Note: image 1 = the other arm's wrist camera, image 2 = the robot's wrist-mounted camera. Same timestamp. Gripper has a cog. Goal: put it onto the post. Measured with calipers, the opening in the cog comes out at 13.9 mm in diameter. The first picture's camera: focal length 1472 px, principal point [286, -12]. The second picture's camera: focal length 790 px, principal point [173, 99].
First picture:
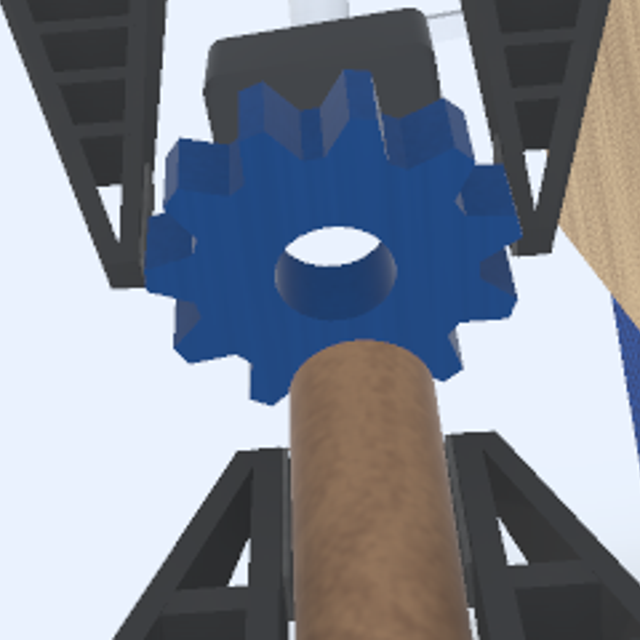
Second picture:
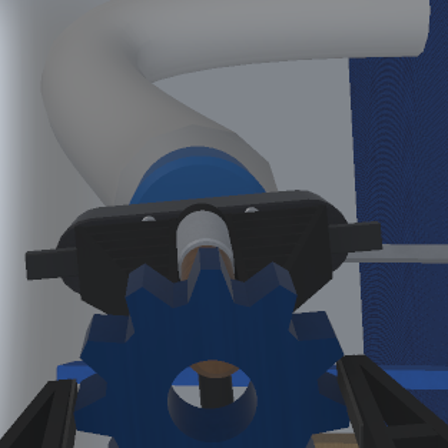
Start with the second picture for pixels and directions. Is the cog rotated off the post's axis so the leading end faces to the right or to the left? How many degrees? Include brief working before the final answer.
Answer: Leading end at [209, 370]
10 mm back along its center line: [212, 403]
If it were straight, that would be at [213, 401]
The difference has a component of 0.8 px to the left
At about 6.48 px/mm, that's 0.8 / 6.48 = 0.1 mm
Its tail end leans asin(0.1 / 10) = 1° that way, so its leading end points to the right
=> 1 degree right

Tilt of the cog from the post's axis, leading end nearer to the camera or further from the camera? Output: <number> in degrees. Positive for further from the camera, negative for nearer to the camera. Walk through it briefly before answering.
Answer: If it were straight, the cog would be seen about 27° from end-on
It's seen about 29° from end-on
Its tail end leans 29 - 27 = 2° further from the camera, so its leading end points nearer to the camera
=> -2

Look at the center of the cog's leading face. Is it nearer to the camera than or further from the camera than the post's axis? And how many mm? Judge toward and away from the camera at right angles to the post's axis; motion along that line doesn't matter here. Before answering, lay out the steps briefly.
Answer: The second picture: leading end at [209, 370], post at [216, 351]
The first picture: leading end at [335, 274], post at [360, 381]
Let g be the gap along the axis, d the offset away from the second picture's camera, and s the offset to the right in the second picture
s ≈ -1.6 mm
In the second picture it looks 2.9 mm out along the axis: 0.44 g + 0.9 d + 0.01 s = 2.9
In the first picture it looks 11.9 mm out along the axis: 0.69 g + 0.72 d - 0.02 s = 11.9
Solving: g = 28.2 mm, d = -10.6 mm
=> 10.6 mm nearer
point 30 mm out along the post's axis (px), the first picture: [344, 190]
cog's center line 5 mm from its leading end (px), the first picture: [332, 246]
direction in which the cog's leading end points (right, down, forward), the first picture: [0.03, 0.50, -0.87]
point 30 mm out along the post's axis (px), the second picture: [226, 433]
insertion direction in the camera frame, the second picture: [0.00, -0.14, 0.99]
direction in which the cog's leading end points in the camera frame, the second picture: [0.01, -0.17, 0.99]
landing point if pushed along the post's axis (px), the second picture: [203, 304]
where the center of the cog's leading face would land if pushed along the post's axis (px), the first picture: [348, 462]

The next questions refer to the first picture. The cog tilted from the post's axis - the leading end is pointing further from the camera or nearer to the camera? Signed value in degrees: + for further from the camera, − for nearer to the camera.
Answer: +2
